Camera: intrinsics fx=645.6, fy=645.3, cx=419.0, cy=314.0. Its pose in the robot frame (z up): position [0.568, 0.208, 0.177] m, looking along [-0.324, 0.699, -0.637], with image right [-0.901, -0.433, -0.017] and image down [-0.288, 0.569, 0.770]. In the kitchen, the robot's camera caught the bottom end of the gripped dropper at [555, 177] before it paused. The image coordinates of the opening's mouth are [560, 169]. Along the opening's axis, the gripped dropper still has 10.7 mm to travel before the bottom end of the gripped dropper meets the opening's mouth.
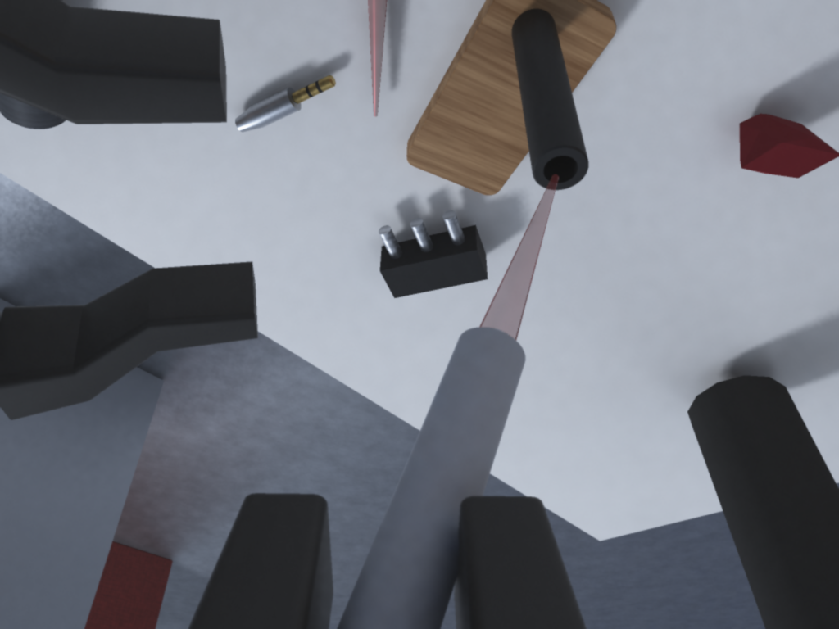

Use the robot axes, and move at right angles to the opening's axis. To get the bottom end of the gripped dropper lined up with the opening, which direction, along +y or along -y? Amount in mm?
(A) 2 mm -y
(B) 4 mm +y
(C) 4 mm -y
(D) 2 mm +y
B

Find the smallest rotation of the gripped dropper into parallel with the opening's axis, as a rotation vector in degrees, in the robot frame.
[5, -18, 0]

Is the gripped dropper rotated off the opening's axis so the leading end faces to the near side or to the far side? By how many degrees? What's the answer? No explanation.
9° to the far side

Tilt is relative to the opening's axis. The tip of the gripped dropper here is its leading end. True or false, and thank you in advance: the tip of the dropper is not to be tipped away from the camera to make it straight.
True

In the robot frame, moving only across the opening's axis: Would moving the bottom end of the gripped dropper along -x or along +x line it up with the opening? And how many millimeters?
6 mm -x

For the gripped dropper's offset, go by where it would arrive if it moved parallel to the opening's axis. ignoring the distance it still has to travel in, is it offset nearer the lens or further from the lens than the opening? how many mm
nearer the lens, 7 mm

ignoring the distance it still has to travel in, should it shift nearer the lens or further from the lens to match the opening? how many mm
further from the lens, 7 mm

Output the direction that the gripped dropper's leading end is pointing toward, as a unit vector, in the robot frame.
[-0.31, -0.09, -0.95]
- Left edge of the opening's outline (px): [543, 173]
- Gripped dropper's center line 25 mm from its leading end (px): [524, 260]
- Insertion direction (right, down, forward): [0.02, -0.77, 0.64]
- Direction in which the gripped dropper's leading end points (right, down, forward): [0.34, -0.69, 0.64]
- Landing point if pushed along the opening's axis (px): [549, 143]
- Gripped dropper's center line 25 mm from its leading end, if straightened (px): [573, 272]
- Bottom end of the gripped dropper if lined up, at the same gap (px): [567, 203]
